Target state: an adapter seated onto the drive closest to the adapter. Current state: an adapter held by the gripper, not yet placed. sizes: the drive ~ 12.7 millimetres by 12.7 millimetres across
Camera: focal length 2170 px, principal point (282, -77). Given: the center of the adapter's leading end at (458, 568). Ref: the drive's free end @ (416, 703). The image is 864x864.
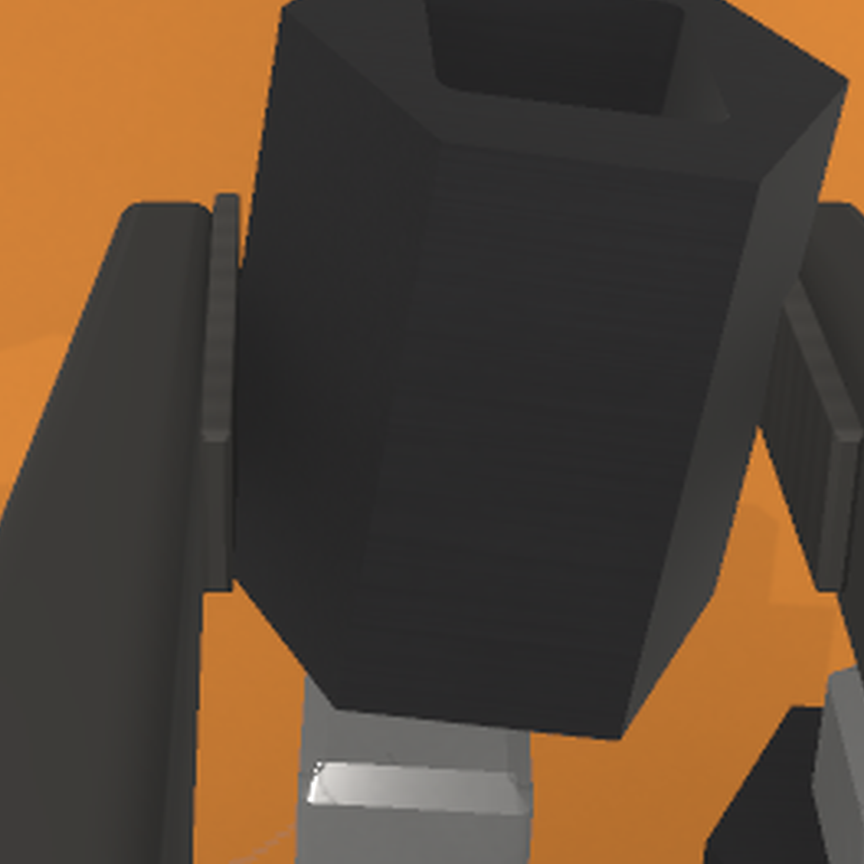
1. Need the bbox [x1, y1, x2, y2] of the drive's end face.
[318, 633, 515, 778]
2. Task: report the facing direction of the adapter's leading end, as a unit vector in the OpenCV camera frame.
[-0.14, 0.92, 0.37]
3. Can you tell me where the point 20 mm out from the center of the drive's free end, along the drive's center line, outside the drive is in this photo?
(433, 400)
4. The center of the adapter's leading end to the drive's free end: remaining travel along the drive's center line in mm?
13.3 mm
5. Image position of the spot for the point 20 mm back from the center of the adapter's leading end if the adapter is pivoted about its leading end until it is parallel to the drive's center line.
(479, 228)
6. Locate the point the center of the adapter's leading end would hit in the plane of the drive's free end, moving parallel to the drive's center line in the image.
(445, 770)
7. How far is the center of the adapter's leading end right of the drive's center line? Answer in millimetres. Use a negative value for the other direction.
+1.8
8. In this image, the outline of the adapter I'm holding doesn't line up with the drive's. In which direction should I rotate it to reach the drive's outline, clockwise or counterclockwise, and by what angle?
Clockwise, 3°.
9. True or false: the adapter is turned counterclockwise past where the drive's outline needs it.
True
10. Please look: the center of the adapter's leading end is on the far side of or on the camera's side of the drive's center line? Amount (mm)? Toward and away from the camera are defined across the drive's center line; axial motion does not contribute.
4.9 mm to the camera's side
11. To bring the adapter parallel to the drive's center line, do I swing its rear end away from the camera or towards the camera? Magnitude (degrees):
1° towards
